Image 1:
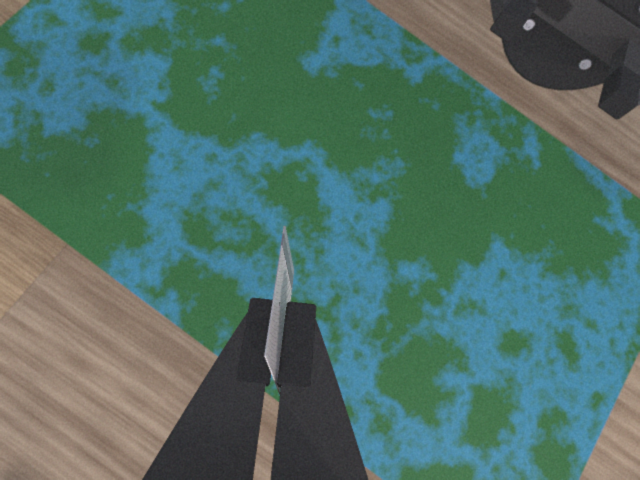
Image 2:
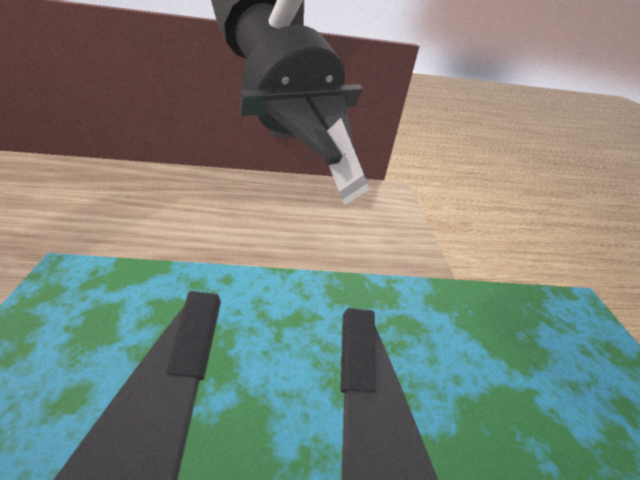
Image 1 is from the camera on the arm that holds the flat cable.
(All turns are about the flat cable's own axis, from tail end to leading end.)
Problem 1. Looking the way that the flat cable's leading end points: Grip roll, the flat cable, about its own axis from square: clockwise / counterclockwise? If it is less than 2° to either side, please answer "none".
counterclockwise
